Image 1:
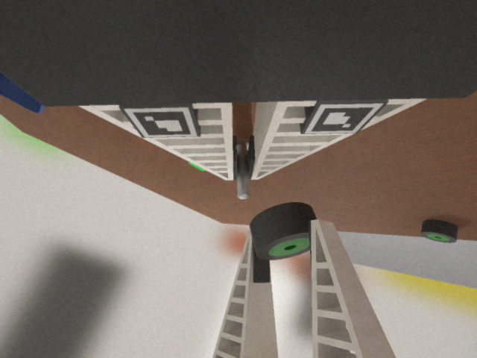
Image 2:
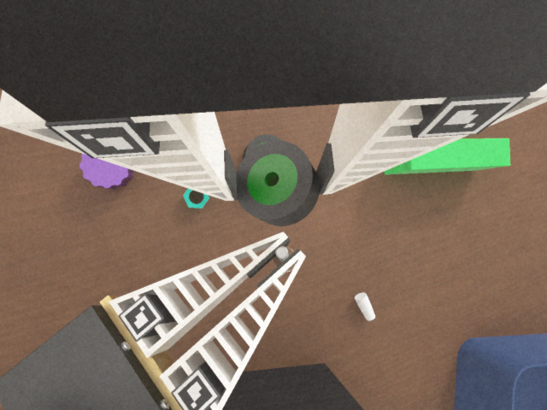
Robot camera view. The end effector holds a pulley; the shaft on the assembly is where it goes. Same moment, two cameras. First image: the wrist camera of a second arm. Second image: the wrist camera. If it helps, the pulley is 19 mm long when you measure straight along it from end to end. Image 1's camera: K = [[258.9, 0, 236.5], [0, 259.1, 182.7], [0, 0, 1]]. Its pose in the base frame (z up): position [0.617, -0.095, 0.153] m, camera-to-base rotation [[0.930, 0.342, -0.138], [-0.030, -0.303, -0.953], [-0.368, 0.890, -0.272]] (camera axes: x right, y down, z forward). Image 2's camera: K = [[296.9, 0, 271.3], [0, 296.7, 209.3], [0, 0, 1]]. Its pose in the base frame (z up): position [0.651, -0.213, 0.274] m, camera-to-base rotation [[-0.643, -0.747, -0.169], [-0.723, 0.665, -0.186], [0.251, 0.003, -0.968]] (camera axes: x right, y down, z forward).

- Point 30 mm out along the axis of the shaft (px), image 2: (278, 244)
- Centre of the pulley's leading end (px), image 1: (280, 218)
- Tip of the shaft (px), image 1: (243, 197)
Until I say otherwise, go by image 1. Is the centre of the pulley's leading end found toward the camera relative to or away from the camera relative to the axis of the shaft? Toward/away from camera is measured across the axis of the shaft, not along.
Away
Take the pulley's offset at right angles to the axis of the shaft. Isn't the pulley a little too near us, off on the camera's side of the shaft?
No
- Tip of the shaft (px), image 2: (281, 251)
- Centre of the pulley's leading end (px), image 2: (283, 190)
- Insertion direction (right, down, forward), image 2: [0.08, 0.24, 0.97]
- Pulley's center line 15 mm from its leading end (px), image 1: (288, 241)
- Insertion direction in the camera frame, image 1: [-0.03, -0.93, 0.38]
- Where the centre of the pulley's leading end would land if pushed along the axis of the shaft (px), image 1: (279, 208)
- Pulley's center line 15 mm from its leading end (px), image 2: (274, 181)
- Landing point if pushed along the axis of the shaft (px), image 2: (284, 193)
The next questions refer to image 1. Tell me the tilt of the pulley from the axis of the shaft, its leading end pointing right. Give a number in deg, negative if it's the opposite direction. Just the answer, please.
-11.0
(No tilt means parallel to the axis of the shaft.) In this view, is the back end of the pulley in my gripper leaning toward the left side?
No
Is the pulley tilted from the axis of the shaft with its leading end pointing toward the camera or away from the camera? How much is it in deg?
Away, 10.7°
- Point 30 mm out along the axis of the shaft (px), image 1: (245, 254)
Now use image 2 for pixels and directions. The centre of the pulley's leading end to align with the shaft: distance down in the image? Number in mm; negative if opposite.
33
